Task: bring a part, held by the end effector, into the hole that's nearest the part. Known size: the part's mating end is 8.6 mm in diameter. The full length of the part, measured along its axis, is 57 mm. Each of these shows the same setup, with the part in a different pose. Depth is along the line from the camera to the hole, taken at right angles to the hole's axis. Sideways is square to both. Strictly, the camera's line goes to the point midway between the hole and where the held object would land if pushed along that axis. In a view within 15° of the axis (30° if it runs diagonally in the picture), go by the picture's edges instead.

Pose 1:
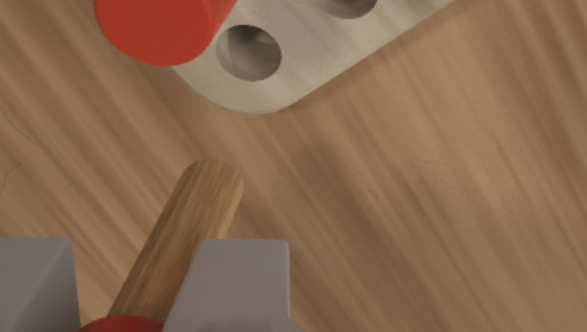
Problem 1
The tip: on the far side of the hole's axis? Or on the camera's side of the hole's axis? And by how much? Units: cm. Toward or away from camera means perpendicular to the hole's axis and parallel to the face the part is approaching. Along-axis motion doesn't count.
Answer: 0.5 cm to the far side

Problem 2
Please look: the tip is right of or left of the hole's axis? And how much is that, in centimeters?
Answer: 0.4 cm right

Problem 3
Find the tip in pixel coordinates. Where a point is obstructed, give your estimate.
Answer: [213, 183]

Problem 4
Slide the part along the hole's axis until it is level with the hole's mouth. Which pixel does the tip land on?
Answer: [260, 89]

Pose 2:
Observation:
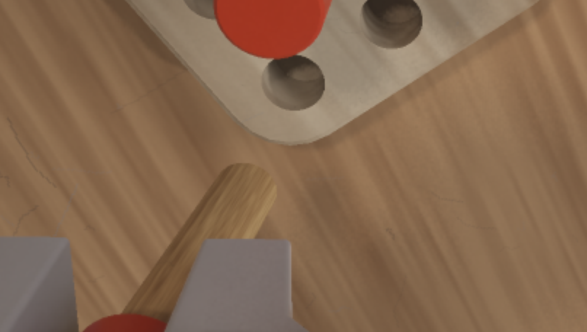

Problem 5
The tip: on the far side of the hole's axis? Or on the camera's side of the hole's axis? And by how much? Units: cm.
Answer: 0.4 cm to the far side

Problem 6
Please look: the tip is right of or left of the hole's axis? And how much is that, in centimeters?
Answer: 0.1 cm left

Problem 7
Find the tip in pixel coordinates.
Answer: [247, 187]

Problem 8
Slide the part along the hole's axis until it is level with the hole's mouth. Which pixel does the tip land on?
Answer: [281, 101]

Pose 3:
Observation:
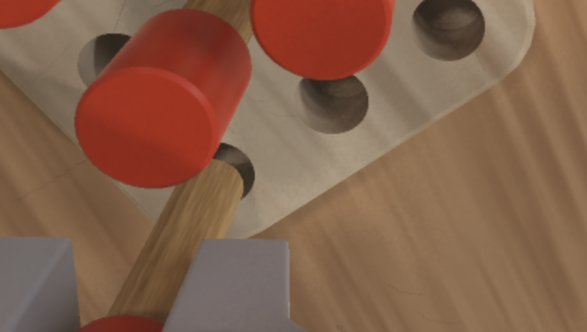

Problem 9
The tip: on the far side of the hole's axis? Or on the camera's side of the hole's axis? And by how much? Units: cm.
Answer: 0.0 cm

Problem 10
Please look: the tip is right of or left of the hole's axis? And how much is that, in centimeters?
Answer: 0.0 cm

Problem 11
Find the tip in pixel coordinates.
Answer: [213, 183]

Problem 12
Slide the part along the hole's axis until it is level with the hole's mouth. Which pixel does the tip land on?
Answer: [217, 174]

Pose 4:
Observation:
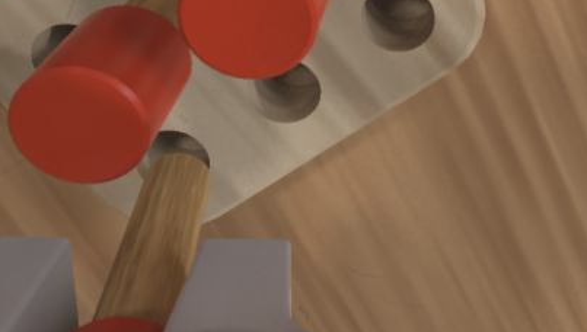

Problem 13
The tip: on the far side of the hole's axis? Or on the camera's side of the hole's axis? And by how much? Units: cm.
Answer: 0.2 cm to the camera's side

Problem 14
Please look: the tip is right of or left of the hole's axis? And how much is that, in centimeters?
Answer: 0.2 cm right

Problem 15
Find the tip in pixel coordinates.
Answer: [179, 177]

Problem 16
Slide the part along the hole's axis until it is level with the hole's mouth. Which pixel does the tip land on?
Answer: [191, 154]

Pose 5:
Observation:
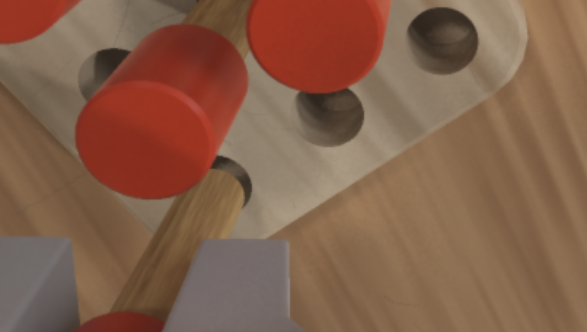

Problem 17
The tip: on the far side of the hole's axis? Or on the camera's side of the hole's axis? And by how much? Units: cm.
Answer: 0.1 cm to the camera's side

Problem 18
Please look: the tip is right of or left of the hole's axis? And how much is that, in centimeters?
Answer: 0.0 cm

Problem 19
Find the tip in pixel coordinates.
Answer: [214, 193]

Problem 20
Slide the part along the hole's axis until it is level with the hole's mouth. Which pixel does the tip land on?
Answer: [220, 179]

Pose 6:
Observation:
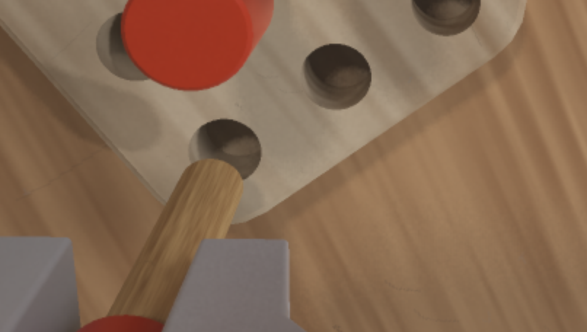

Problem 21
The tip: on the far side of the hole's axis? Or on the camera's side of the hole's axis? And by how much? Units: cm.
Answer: 0.1 cm to the far side

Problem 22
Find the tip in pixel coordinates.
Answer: [213, 183]

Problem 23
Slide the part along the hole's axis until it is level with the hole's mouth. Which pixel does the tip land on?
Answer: [224, 160]

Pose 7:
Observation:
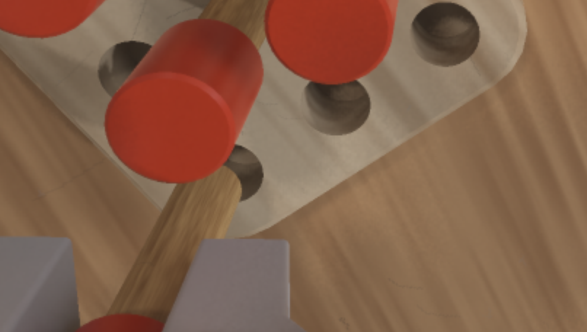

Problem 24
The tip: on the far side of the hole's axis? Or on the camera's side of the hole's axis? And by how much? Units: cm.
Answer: 0.3 cm to the camera's side

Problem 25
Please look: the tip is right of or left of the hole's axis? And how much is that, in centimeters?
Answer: 0.1 cm left

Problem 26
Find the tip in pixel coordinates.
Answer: [211, 186]

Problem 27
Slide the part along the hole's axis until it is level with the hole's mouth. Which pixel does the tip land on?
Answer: [227, 151]

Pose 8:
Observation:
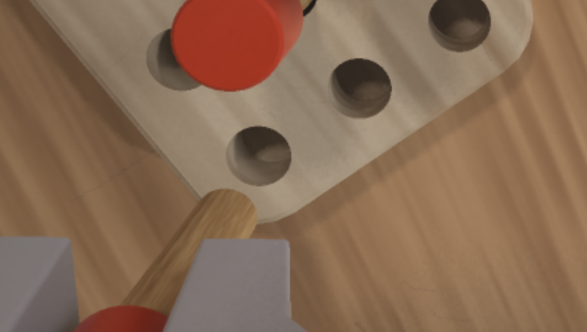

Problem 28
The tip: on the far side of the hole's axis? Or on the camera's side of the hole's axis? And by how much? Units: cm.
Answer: 0.1 cm to the far side

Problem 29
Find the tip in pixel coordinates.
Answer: [227, 214]

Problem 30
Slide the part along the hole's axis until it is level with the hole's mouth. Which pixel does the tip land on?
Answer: [257, 164]
